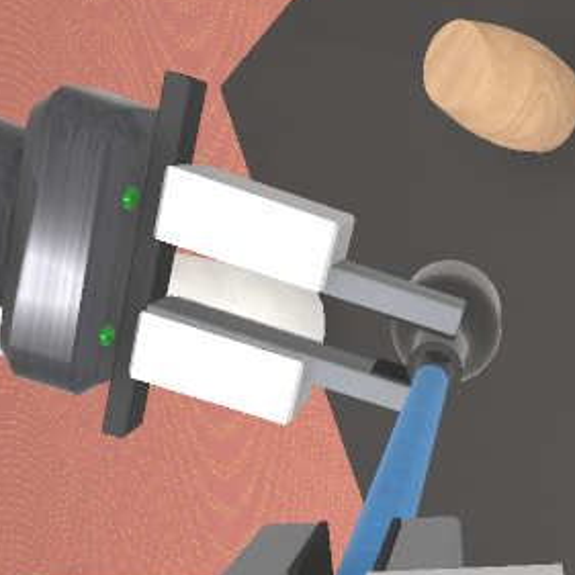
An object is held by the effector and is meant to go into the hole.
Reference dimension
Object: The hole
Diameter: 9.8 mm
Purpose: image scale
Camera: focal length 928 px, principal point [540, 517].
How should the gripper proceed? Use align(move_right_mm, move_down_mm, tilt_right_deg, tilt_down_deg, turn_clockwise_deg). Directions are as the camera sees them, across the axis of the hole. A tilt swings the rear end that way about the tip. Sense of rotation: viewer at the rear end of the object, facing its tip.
align(0.0, 0.0, 0, 0, 0)
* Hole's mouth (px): [434, 369]
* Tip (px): [431, 381]
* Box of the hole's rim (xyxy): [415, 350, 453, 388]
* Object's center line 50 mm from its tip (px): [411, 442]
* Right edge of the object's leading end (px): [448, 381]
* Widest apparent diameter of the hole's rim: 39 px
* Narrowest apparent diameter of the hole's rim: 37 px
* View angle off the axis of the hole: 13°
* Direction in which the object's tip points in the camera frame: [-0.03, -0.37, 0.93]

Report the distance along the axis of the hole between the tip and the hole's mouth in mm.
Hard to tell when looking along the axis: about 0 to 21 mm. A side view would help.
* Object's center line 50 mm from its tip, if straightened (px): [413, 442]
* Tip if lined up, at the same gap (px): [431, 381]
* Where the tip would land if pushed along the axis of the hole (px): [434, 370]
